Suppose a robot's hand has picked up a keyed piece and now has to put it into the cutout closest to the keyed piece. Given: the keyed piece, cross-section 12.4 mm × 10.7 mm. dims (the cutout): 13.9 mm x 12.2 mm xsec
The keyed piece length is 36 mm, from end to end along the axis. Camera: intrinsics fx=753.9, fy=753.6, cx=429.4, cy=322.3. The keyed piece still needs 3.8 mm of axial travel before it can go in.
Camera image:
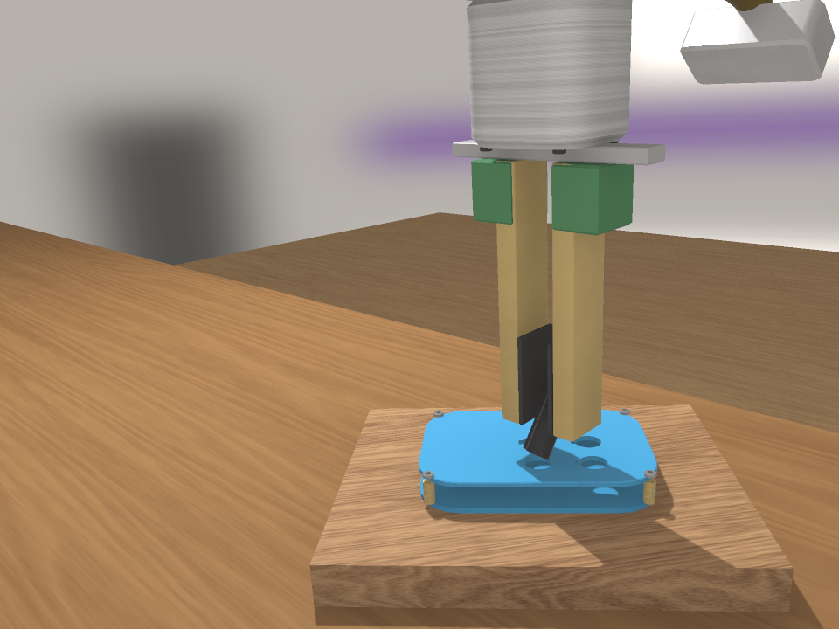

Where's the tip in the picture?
[537, 454]
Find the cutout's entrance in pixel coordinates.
[538, 462]
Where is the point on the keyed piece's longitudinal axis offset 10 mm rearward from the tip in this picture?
[545, 433]
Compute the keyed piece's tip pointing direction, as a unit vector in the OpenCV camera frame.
[-0.38, 0.93, -0.03]
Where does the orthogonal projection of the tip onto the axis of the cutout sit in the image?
[538, 454]
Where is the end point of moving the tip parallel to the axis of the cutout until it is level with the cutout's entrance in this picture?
[537, 462]
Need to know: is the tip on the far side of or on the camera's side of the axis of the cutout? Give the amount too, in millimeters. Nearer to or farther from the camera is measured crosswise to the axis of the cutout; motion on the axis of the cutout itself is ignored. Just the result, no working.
0 mm
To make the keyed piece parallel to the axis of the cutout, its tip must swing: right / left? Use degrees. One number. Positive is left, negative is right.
-22
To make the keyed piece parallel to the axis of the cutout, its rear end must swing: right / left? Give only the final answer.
left
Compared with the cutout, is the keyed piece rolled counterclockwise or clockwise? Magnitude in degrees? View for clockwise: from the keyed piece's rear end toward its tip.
40° clockwise
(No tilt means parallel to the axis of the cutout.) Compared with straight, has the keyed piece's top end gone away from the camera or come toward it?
Away
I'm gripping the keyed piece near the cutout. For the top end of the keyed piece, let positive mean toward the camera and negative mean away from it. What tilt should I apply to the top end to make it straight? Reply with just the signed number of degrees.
22
